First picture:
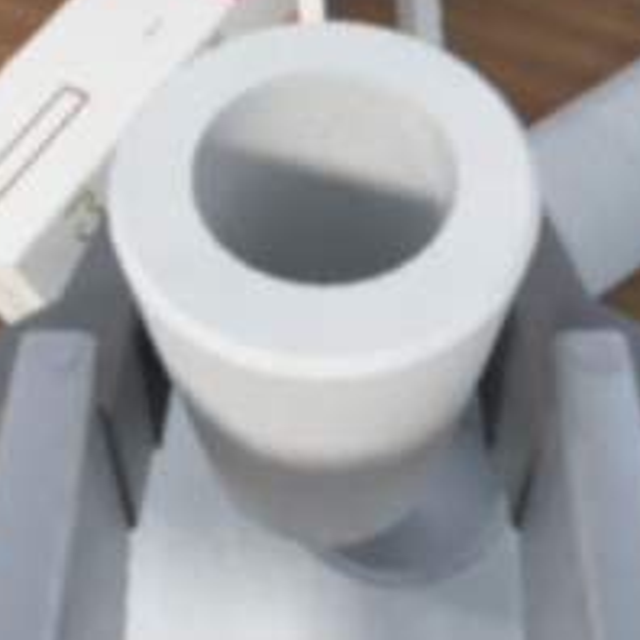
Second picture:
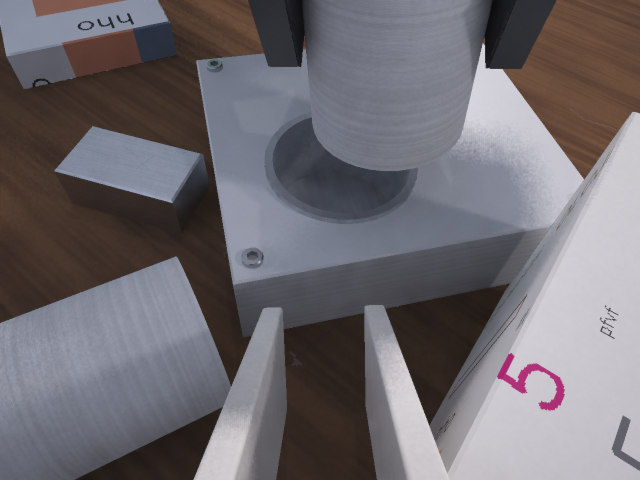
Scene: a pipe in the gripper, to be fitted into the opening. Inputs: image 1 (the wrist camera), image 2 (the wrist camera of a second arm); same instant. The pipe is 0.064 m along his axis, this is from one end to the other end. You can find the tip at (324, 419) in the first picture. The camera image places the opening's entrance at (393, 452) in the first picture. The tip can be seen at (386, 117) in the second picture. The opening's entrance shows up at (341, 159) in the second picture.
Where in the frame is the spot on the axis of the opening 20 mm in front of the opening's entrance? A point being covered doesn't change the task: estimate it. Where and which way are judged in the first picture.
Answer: (389, 411)

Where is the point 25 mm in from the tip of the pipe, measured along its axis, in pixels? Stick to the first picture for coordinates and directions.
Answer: (324, 352)

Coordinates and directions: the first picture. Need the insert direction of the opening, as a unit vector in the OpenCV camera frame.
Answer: [0.10, 0.52, 0.85]

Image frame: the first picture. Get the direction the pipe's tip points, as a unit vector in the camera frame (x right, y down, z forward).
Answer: [0.00, 0.52, 0.86]

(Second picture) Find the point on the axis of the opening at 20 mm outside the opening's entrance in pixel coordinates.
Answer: (348, 99)

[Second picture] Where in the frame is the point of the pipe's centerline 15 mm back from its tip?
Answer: (390, 63)

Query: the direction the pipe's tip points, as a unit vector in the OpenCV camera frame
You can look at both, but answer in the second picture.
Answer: [0.06, 0.59, 0.80]

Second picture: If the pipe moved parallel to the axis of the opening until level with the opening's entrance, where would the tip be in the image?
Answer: (377, 164)

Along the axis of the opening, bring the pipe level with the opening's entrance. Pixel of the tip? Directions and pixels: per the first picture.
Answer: (334, 451)

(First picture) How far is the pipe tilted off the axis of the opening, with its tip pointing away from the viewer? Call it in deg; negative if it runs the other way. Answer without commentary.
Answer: 1

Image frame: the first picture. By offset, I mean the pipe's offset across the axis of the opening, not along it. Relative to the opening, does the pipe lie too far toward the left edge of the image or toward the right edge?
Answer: It lies too far toward the left edge.

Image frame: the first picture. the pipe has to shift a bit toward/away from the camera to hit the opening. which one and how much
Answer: toward, 2.2 mm

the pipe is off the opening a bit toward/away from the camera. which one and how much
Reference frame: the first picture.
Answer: away, 2.2 mm

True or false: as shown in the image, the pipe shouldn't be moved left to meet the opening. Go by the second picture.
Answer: False

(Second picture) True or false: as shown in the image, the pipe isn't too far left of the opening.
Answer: True
